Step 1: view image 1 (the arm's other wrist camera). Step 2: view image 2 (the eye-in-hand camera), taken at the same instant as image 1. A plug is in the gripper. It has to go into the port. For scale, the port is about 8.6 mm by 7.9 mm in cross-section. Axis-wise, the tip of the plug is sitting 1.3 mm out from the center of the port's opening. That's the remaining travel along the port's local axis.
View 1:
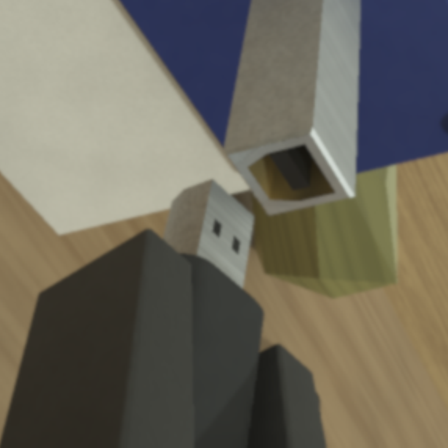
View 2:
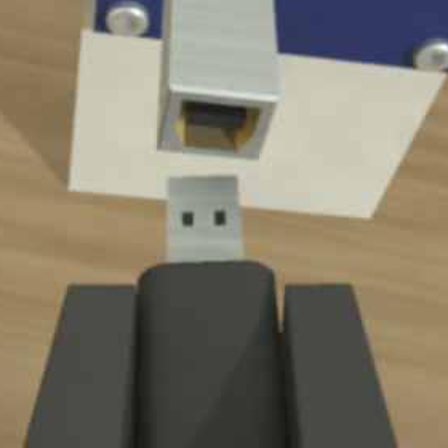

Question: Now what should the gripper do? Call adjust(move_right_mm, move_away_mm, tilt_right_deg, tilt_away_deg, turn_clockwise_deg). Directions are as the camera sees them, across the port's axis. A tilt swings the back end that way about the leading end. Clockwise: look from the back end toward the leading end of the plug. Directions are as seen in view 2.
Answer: adjust(1.5, -10.3, -2, -3, 10)
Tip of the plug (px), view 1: (209, 204)
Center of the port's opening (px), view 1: (289, 176)
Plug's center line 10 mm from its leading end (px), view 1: (195, 276)
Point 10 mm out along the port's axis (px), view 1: (281, 246)
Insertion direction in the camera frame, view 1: [0.17, -0.66, 0.74]
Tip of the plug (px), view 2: (202, 191)
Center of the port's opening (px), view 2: (216, 126)
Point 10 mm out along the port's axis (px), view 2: (216, 203)
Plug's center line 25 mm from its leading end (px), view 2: (211, 410)
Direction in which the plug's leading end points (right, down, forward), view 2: [-0.04, -0.76, 0.65]
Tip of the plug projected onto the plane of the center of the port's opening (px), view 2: (202, 182)
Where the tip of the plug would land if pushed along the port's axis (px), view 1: (211, 196)
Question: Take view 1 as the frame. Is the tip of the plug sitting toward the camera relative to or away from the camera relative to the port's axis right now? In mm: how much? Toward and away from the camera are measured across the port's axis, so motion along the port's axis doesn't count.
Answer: Away, 5.7 mm
